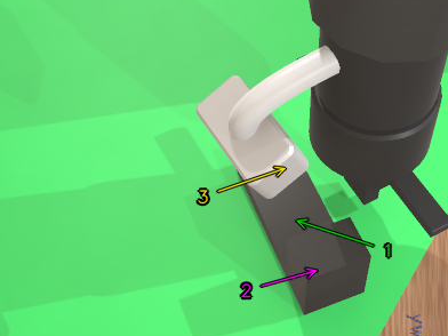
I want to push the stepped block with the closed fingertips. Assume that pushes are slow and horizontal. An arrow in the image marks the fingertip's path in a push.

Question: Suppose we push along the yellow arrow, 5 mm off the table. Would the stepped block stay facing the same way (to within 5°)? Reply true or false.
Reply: false
